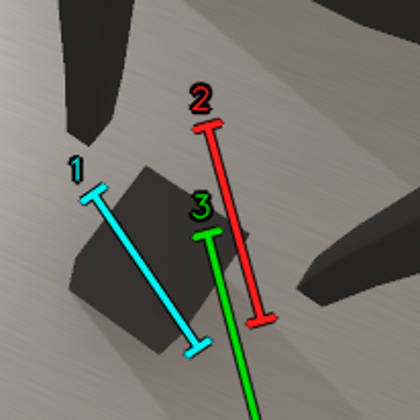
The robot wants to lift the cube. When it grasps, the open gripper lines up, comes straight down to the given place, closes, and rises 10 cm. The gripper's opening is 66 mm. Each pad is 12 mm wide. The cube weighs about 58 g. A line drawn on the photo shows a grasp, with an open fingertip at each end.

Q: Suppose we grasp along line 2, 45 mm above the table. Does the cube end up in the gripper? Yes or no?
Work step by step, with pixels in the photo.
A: Open fingertips: (207, 126) and (261, 320)
Way in: clear.
Between the pads: nothing. They close 5 mm short of it.
Answer: No
